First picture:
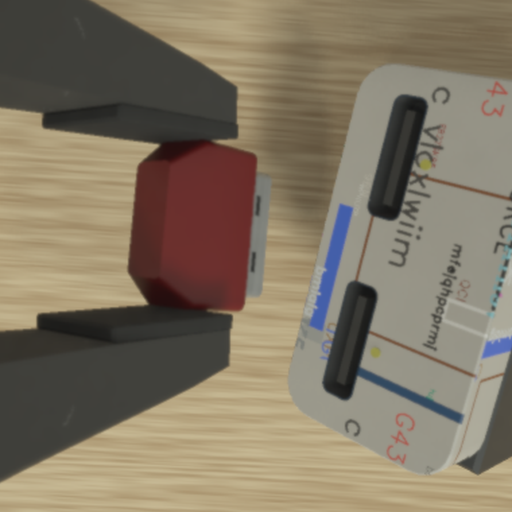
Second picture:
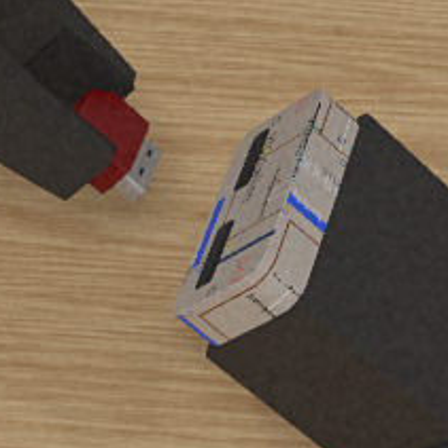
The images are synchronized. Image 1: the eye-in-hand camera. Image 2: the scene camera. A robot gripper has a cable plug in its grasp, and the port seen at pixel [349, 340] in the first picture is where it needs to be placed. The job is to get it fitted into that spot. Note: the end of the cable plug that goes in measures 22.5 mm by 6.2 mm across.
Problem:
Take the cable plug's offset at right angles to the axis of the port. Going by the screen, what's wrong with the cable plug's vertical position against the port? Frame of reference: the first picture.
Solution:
It's high
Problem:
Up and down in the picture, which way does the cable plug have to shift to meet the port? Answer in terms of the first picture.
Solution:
Down
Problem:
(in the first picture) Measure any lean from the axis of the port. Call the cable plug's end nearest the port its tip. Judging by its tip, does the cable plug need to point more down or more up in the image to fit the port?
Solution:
up
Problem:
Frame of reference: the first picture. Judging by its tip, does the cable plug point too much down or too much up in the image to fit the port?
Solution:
down
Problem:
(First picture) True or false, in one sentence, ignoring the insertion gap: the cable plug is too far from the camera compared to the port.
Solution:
True, it is too far from the camera.
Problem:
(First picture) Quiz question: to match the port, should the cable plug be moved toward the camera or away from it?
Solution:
Toward it
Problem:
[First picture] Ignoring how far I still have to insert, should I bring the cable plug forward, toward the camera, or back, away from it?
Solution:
I should bring it forward.
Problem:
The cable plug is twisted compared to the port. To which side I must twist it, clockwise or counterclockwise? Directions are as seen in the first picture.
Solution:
Clockwise
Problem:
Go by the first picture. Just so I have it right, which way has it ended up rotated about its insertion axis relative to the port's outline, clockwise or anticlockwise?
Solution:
Anticlockwise
